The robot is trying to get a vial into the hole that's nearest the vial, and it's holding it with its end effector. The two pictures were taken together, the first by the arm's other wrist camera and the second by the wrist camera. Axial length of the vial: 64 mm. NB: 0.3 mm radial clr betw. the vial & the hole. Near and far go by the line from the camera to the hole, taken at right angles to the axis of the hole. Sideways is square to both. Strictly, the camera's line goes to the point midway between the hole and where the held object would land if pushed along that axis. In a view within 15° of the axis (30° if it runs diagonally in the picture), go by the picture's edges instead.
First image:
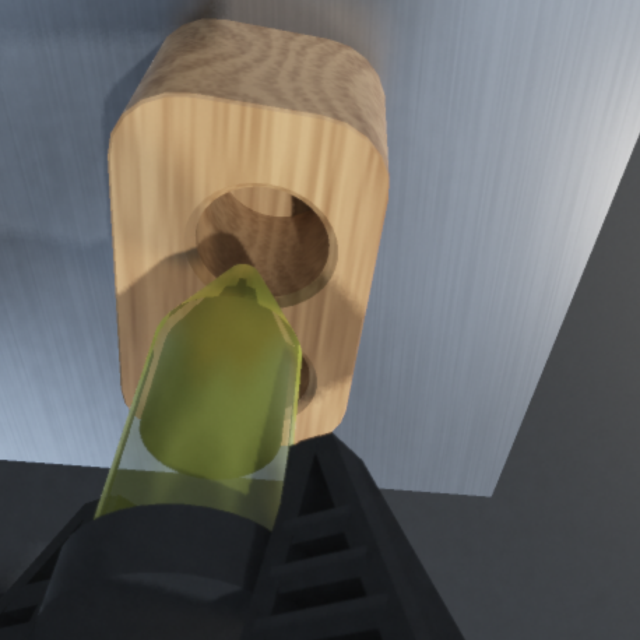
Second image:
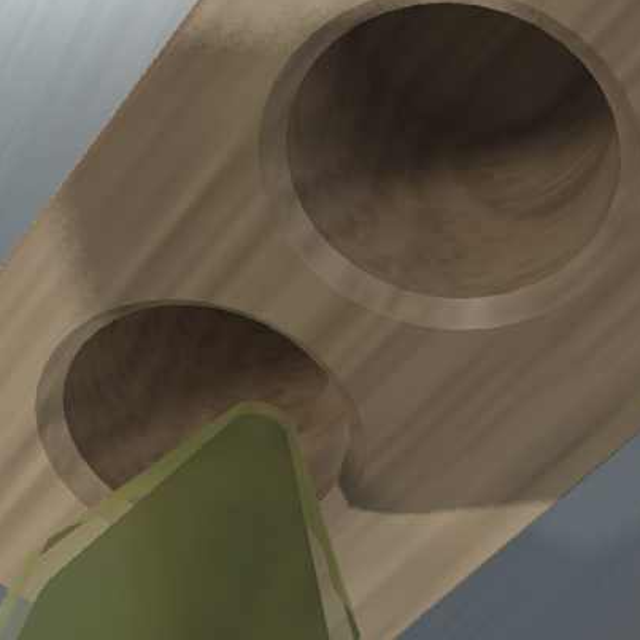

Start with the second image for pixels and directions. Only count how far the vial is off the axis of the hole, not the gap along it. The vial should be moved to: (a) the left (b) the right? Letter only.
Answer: a

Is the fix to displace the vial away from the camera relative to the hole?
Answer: Yes

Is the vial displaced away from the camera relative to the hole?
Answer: No
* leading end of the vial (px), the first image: [244, 277]
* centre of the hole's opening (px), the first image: [262, 249]
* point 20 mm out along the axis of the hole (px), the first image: [248, 327]
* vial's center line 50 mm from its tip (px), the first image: [192, 530]
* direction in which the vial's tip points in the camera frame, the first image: [-0.08, -0.63, 0.77]
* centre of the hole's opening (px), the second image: [200, 438]
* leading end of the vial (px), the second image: [259, 430]
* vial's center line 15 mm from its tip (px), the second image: [204, 591]
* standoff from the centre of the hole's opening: 1.4 mm
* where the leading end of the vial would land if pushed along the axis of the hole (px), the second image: [264, 417]
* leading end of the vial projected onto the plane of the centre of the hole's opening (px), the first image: [245, 272]
